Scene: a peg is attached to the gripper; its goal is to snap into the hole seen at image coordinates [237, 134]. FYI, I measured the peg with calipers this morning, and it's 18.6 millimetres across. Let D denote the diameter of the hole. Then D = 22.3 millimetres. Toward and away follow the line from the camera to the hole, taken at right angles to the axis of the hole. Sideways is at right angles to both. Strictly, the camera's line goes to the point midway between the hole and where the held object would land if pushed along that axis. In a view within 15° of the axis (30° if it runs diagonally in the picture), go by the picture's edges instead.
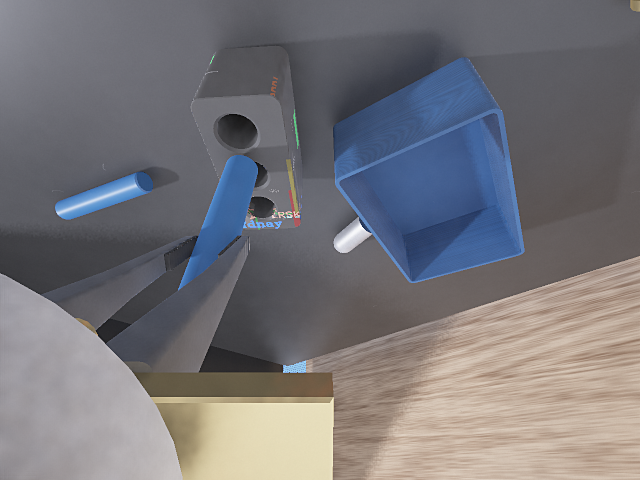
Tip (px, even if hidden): [242, 167]
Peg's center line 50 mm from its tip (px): [222, 230]
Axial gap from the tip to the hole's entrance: 5.0 mm
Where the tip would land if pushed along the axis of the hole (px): [243, 161]
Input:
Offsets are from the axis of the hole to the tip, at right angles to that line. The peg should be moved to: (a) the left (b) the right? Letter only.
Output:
a
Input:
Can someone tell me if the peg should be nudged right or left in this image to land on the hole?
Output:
It should be nudged left.
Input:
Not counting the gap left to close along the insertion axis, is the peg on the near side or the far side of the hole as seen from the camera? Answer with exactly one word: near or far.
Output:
far
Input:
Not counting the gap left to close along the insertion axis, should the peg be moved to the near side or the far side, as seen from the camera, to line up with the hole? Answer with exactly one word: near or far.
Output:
near
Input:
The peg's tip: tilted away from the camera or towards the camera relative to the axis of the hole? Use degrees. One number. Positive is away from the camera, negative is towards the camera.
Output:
1
